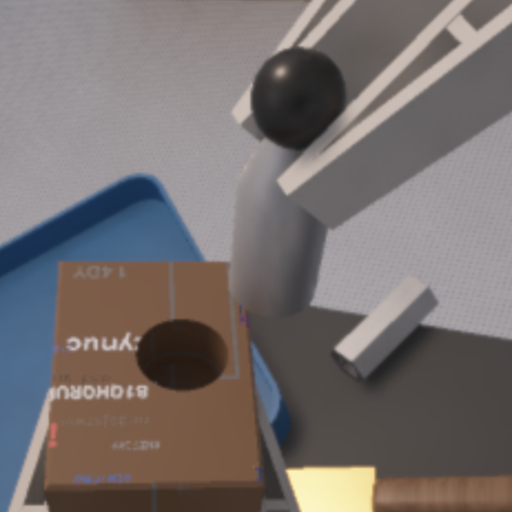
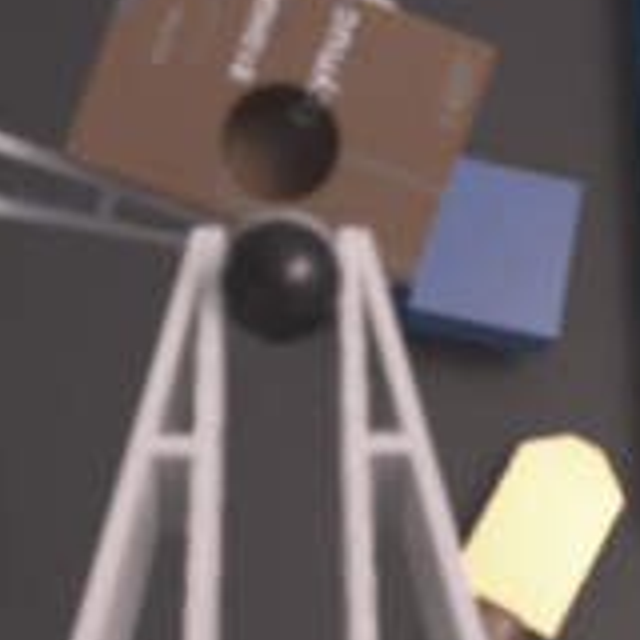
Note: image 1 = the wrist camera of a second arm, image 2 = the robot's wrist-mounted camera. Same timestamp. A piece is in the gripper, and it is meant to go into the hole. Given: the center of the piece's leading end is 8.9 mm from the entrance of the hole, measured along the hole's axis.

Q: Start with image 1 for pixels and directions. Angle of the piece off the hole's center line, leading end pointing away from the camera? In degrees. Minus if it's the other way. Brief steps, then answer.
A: Leading end at (271, 287)
30 mm back along its center line: (297, 105)
If it were straight, that would be at (297, 105)
The difference has a component of 0.0 px towards the camera
At about 5.34 px/mm, that's 0.0 / 5.34 = 0.0 mm
Its rear end leans asin(0.0 / 30) = 0° that way
So: 0
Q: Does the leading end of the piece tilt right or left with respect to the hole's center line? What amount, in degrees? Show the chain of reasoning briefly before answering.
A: Leading end at (271, 287)
30 mm back along its center line: (297, 105)
If it were straight, that would be at (297, 105)
The difference has a component of 0.0 px left
At about 8.69 px/mm, that's 0.0 / 8.69 = 0.0 mm
Its rear end leans asin(0.0 / 30) = 0° that way
So: 0°
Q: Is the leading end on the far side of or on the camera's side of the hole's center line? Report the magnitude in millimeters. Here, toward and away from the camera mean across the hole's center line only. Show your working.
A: Leading end at (271, 287), hole at (182, 354)
Gap along the axis ≈ 8.9 mm
Pushed straight in, it lands at (266, 328)
Its miss has a component of 32.6 px away from the camera
Scale that way ≈ 5.16 px/mm
Offset = 32.6 / 5.16 = 6.3 mm
So: Far side, 6.3 mm
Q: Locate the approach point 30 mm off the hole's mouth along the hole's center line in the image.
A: (186, 193)
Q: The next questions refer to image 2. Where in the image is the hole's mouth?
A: (280, 142)
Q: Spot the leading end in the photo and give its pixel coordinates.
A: (281, 266)
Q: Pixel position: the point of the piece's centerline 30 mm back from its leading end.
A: (281, 280)
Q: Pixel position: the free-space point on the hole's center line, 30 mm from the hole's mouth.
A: (280, 131)
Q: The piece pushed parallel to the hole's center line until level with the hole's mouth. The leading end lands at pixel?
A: (281, 263)
